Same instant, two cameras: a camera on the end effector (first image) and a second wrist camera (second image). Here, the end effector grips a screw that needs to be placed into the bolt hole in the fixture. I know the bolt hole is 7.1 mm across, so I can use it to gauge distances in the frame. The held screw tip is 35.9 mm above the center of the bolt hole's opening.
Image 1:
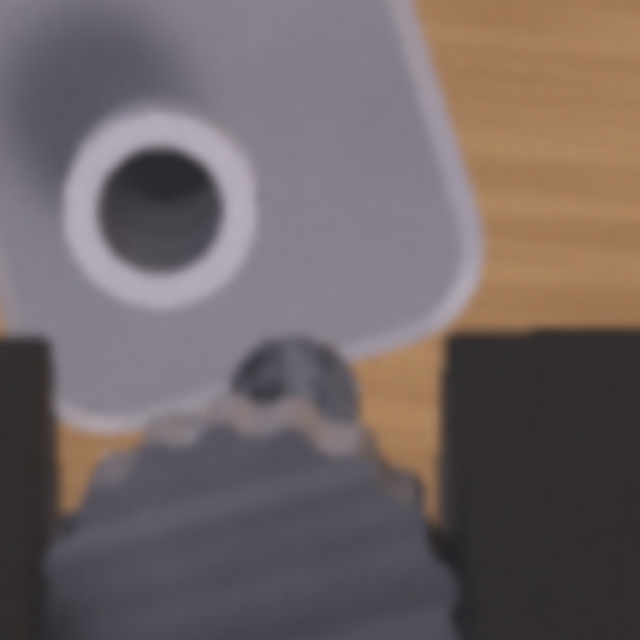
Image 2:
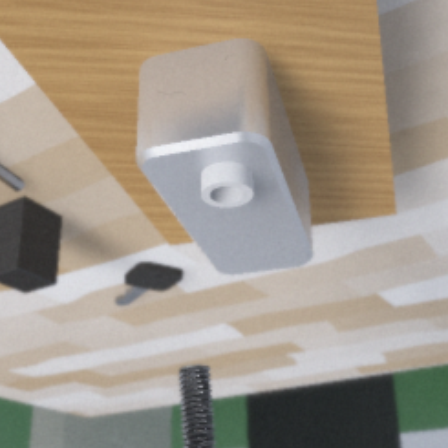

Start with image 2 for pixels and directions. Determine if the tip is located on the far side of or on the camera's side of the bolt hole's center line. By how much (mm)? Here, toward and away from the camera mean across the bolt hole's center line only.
Camera's side, 1.1 mm
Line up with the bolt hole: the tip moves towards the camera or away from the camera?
Away
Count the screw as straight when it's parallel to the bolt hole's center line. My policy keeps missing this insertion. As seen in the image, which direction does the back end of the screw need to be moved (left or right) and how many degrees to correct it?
Left, 4 degrees
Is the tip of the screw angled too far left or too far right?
Too far left
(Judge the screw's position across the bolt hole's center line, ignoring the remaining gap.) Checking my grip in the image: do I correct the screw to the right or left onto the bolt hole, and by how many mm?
Right, 6.6 mm
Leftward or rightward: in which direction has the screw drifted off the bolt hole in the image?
Leftward
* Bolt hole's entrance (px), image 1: (160, 210)
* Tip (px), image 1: (296, 401)
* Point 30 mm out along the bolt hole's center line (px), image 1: (145, 345)
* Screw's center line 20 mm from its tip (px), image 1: (270, 529)
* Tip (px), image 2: (194, 368)
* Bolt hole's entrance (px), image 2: (227, 195)
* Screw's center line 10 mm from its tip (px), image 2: (198, 424)
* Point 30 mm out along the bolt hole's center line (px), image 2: (230, 338)
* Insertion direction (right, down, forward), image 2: [-0.01, -0.92, 0.39]
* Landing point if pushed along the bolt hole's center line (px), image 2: (193, 192)
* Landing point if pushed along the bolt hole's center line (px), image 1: (282, 228)
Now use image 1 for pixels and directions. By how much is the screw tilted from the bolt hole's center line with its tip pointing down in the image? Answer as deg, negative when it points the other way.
+1
